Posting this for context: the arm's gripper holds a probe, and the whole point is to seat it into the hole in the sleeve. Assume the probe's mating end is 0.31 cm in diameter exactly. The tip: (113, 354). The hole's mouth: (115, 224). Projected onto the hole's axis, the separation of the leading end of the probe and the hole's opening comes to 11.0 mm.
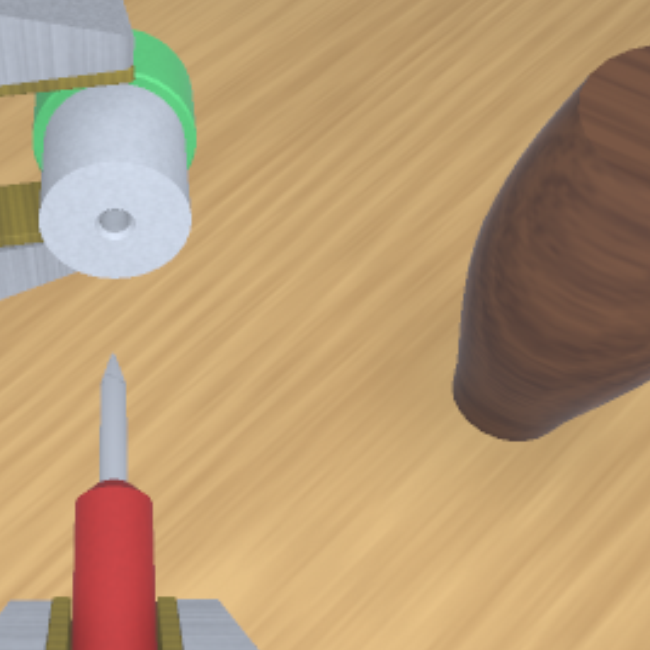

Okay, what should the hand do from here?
Shift the probe 11.0 mm closer to the camera. Then slide it straight in.
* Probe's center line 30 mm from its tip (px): (114, 582)
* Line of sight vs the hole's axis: 43°
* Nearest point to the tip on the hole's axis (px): (115, 293)
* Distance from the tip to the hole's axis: 11.0 mm
